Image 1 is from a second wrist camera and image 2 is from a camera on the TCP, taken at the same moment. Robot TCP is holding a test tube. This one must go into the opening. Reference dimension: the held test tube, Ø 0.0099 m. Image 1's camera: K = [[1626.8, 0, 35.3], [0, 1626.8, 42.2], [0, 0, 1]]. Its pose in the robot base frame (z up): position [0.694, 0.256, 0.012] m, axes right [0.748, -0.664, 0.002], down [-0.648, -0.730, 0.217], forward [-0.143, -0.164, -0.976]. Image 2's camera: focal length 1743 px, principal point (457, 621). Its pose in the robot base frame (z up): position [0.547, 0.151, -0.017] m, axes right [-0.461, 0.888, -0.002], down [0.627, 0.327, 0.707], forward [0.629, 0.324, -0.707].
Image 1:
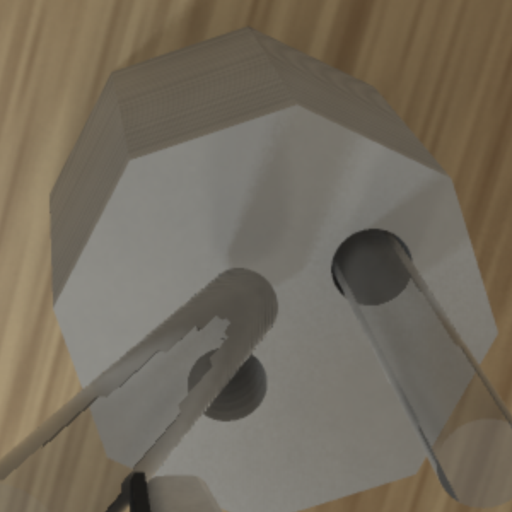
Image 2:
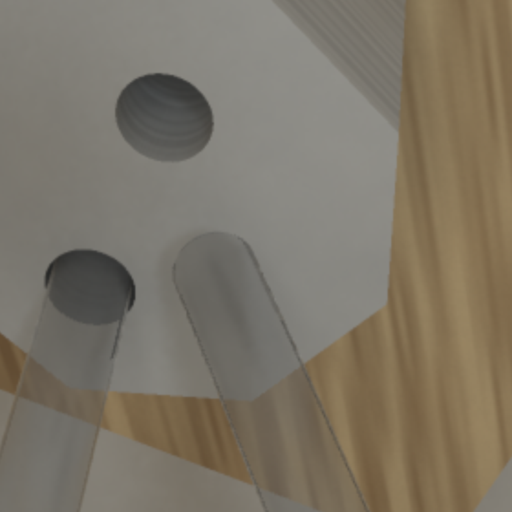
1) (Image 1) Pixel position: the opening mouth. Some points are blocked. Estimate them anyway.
(227, 384)

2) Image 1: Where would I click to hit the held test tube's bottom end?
(241, 304)

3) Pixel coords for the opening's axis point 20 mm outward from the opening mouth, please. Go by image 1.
(245, 451)

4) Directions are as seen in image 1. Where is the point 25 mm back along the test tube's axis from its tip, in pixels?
(206, 340)

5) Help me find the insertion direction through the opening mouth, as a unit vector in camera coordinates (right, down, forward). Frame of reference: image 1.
[0.00, -0.22, 0.98]

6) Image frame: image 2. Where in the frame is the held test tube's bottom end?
(212, 264)

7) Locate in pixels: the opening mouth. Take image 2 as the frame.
(164, 118)

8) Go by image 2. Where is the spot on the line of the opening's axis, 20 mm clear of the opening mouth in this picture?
(141, 214)

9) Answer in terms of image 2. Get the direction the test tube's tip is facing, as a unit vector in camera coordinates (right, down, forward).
[-0.34, -0.72, 0.61]

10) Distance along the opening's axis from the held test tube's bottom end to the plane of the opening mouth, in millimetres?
8 mm

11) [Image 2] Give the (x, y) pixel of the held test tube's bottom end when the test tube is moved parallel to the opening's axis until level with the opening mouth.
(218, 226)

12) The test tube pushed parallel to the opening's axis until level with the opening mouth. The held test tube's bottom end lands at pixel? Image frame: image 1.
(234, 282)

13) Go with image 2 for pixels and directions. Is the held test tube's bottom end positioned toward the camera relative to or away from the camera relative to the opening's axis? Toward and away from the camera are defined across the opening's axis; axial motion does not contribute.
Away

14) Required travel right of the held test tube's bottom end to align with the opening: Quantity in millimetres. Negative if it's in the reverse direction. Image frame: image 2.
-9

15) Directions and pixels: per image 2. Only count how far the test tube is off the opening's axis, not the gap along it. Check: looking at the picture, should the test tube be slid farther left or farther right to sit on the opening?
Farther left
